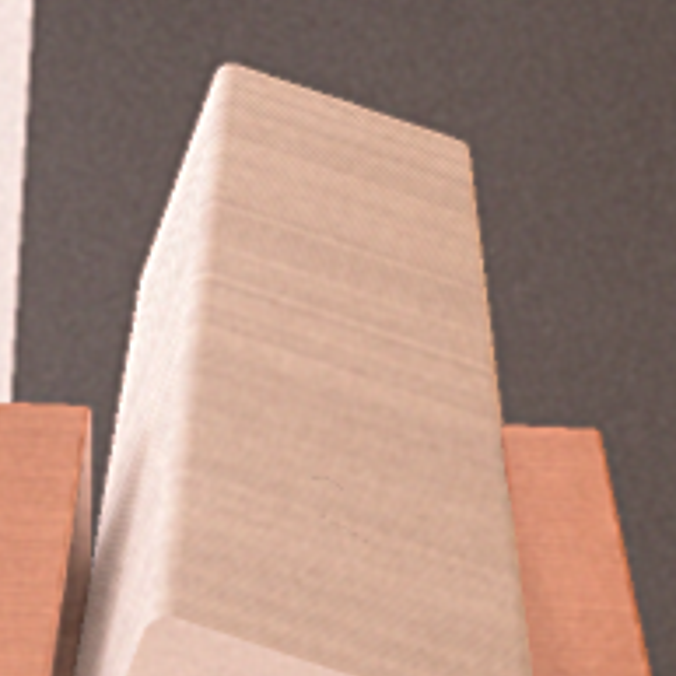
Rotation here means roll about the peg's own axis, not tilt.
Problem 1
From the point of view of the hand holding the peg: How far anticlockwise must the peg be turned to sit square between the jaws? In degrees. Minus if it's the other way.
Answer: 17.4
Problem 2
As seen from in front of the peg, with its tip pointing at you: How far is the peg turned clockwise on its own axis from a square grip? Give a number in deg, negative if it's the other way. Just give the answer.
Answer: -17.4
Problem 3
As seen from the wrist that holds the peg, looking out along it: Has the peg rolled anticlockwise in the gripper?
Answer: No
